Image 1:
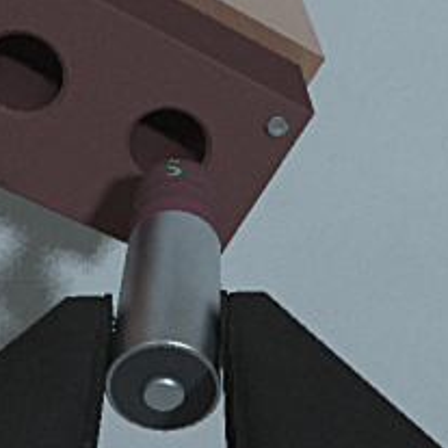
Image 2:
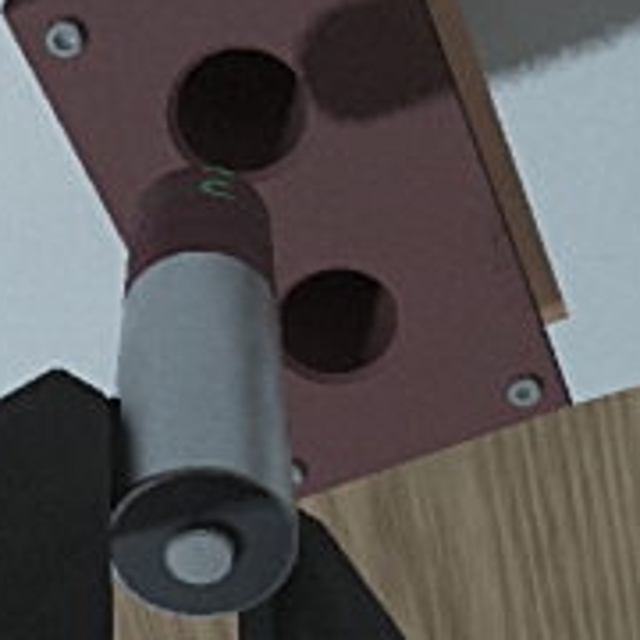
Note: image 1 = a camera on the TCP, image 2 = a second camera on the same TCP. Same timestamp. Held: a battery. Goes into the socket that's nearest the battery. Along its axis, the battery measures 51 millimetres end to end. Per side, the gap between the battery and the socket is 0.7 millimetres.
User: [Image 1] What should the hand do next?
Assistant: Shift the battery 2 mm to the left and 4 mm further from the camera. Then guide it straight in.
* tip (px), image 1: [178, 195]
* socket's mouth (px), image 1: [167, 148]
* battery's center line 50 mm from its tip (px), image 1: [163, 389]
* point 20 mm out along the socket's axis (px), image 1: [164, 195]
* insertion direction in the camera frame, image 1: [-0.02, -0.52, 0.85]
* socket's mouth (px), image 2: [241, 114]
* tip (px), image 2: [200, 228]
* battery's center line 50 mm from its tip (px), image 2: [200, 548]
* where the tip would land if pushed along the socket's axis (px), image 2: [204, 126]
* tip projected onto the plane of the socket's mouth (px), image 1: [180, 130]
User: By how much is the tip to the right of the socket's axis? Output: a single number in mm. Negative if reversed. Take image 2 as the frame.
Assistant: -4
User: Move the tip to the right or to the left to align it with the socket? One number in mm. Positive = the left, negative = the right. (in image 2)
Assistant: -4
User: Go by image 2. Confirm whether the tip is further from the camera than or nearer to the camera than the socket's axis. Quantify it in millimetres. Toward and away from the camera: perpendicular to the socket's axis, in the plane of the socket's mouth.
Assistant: further, 1 mm
